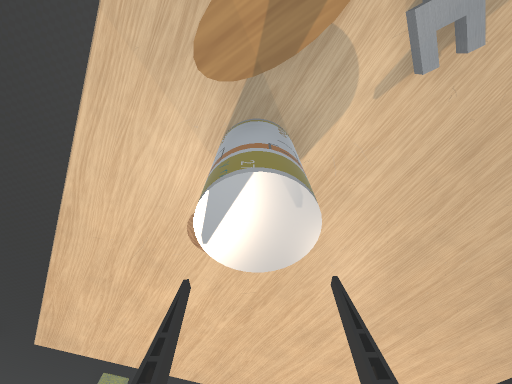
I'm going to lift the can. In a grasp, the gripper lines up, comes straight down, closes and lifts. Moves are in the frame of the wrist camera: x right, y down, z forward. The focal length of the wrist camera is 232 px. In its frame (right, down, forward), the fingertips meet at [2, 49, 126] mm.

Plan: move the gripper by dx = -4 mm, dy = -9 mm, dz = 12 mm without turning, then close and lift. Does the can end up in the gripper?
No.
